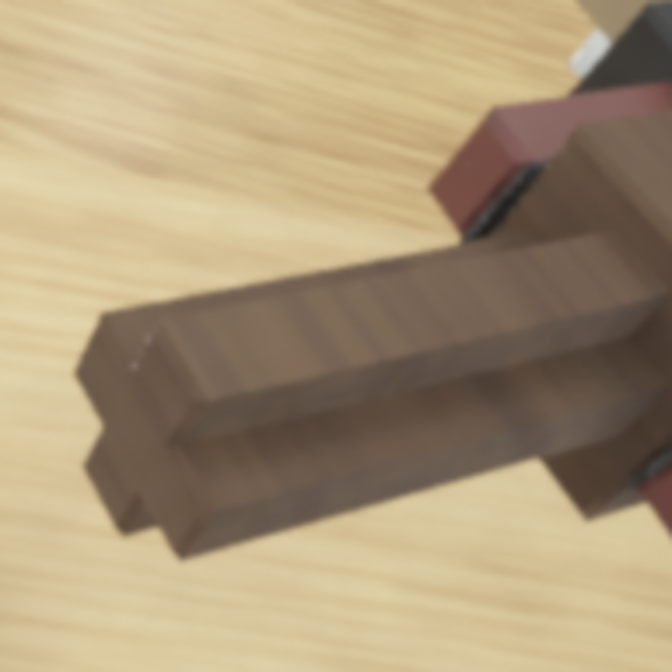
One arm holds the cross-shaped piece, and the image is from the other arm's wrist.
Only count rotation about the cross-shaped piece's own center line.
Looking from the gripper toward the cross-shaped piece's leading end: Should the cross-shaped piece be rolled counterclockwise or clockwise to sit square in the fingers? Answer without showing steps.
Counterclockwise

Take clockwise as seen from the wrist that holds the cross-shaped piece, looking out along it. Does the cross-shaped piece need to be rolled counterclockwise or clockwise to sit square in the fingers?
Counterclockwise

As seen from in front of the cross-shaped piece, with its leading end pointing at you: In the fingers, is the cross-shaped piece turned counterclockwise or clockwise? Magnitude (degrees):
Counterclockwise, 4°
